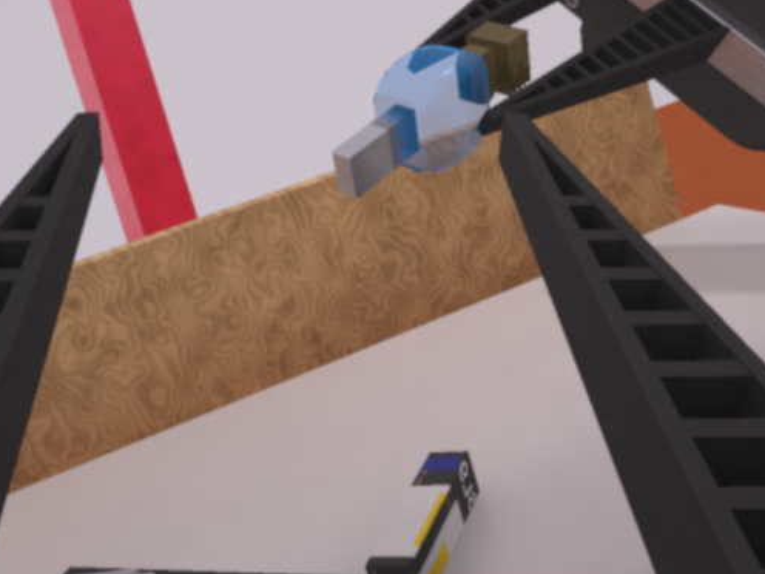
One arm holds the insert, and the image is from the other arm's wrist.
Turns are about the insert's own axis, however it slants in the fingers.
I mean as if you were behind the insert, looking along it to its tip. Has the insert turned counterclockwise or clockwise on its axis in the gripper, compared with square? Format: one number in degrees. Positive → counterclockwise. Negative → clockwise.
-29
